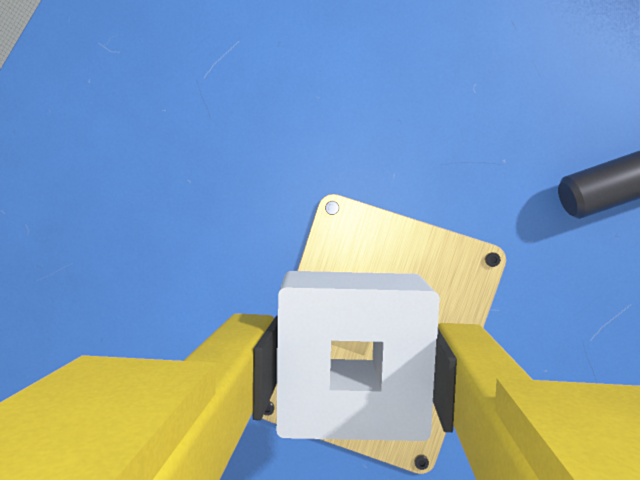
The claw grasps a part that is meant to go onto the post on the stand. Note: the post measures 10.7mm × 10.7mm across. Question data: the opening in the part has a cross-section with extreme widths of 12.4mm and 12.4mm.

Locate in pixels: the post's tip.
(351, 332)
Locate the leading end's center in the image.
(350, 338)
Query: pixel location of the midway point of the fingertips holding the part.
(353, 347)
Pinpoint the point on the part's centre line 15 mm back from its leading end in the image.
(355, 359)
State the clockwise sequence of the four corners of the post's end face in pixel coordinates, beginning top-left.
(339, 308), (375, 320), (363, 355), (328, 343)
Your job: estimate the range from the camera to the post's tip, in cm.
13.7 cm
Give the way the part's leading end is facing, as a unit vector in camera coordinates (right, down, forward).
[0.00, -0.14, 0.99]
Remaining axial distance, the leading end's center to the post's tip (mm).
Hard to tell when looking along the axis: probably 0 to 5 mm. A side view would settle it.
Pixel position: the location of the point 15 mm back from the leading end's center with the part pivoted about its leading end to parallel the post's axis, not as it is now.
(350, 353)
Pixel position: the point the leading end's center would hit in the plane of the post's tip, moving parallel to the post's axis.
(351, 335)
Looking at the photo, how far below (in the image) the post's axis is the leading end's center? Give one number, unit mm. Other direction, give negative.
1
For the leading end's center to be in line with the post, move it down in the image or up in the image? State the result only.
up
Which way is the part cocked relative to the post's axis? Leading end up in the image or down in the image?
up
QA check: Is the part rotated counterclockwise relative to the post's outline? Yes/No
Yes
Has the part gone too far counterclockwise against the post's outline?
Yes
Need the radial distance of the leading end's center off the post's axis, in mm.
1 mm
